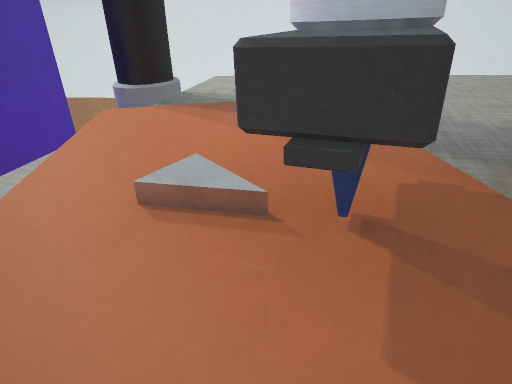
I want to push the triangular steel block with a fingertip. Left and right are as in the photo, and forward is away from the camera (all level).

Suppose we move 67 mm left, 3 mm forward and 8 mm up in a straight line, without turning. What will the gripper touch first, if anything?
The triangular steel block
